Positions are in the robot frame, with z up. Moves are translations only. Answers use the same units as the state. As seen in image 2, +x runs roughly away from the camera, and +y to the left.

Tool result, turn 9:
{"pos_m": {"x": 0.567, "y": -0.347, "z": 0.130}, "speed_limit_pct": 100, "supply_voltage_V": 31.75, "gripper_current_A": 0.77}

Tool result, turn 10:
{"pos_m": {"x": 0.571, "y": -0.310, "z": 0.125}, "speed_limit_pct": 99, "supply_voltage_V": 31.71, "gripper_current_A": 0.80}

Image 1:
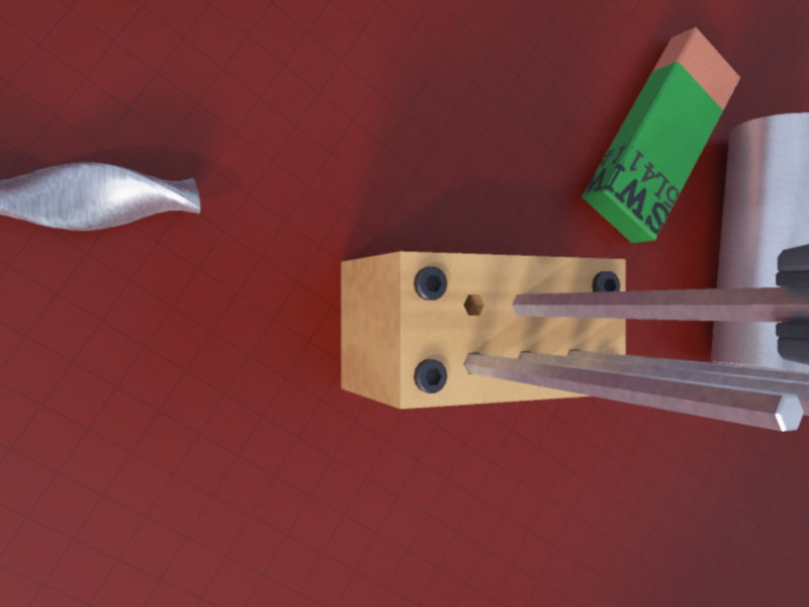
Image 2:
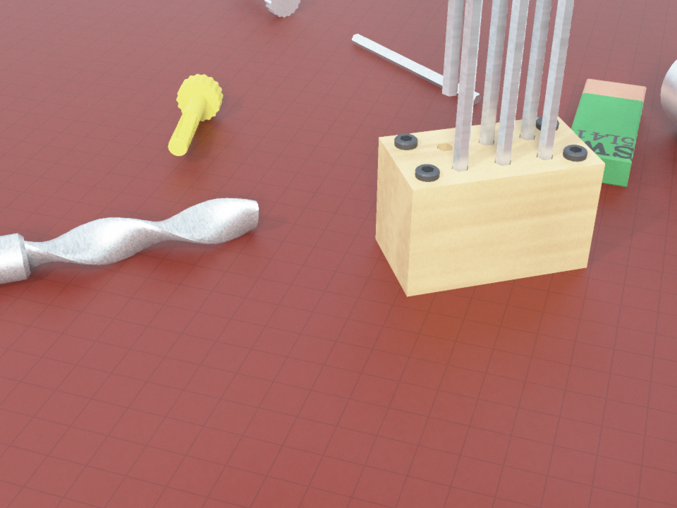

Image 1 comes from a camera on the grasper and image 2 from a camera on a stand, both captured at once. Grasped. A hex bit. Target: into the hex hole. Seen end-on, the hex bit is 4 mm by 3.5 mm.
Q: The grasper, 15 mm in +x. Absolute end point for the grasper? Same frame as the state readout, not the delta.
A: {"x": 0.586, "y": -0.310, "z": 0.125}

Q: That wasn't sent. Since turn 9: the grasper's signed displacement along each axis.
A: {"x": 0.004, "y": 0.037, "z": -0.005}

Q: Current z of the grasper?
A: 0.125 m
